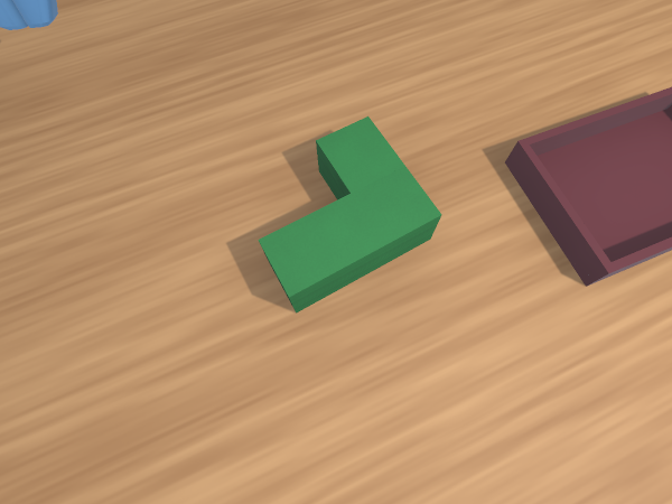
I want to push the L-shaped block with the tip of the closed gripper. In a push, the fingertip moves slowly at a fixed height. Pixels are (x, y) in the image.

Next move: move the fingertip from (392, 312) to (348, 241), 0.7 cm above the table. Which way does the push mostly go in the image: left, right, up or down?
up

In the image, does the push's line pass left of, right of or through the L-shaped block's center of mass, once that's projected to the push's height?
Left of it

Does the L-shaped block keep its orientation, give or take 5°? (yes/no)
no
